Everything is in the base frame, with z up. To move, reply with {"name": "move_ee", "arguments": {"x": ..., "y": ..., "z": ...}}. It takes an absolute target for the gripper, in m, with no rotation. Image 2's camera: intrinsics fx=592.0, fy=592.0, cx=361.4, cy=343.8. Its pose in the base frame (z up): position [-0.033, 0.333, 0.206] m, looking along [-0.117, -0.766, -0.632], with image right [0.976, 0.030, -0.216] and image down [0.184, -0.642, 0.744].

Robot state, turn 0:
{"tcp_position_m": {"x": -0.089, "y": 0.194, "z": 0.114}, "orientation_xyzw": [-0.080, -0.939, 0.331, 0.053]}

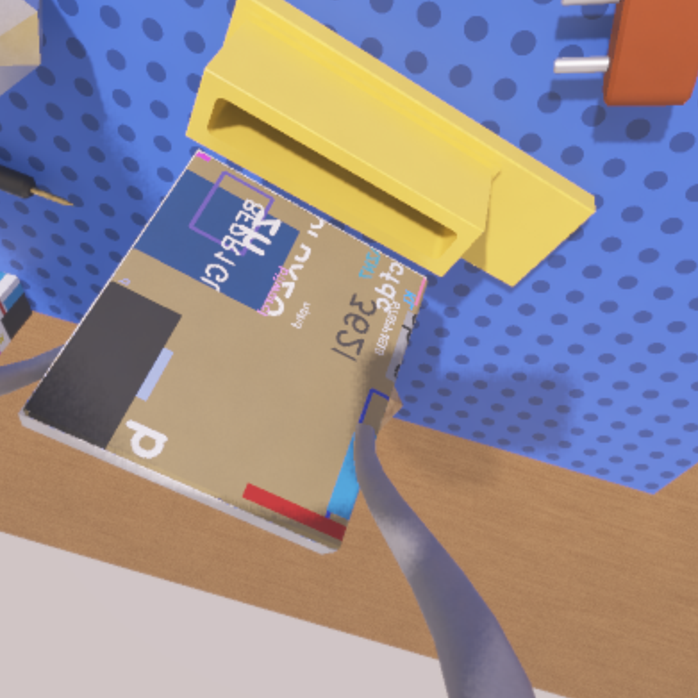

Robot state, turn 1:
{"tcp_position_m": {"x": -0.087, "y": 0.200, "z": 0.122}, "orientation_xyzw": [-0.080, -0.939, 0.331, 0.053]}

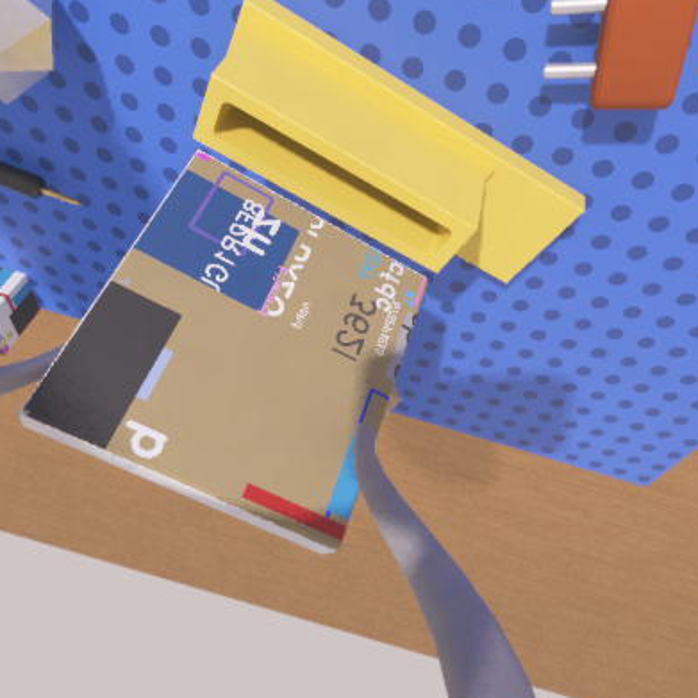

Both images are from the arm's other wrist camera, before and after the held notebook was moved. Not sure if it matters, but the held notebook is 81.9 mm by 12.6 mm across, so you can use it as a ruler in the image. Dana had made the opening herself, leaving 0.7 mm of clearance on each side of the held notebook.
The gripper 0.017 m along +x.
{"name": "move_ee", "arguments": {"x": -0.070, "y": 0.200, "z": 0.122}}
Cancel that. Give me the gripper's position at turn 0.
{"x": -0.089, "y": 0.194, "z": 0.114}
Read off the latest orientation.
[-0.080, -0.939, 0.331, 0.053]
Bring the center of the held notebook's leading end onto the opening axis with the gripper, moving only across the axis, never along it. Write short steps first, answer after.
Now at {"x": -0.087, "y": 0.200, "z": 0.122}
Move by {"x": 0.004, "y": 0.007, "z": 0.000}
x: -0.087 + 0.004 = -0.083
y: 0.200 + 0.007 = 0.207
z: 0.122 + 0.000 = 0.122
Answer: {"name": "move_ee", "arguments": {"x": -0.083, "y": 0.207, "z": 0.122}}
